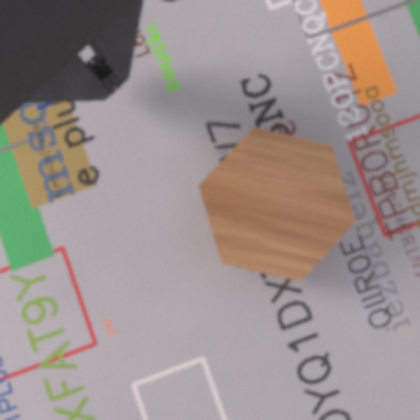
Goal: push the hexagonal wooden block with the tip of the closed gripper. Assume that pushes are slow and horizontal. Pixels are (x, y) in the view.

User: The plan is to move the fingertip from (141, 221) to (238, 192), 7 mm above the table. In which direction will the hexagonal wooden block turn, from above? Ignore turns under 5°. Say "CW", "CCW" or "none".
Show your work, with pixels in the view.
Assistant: In the view, it goes mostly right.
The center of mass is at (277, 205).
The push's line passes above the center of mass.
Pushing right, above the center of mass, turns it clockwise.
Answer: CW
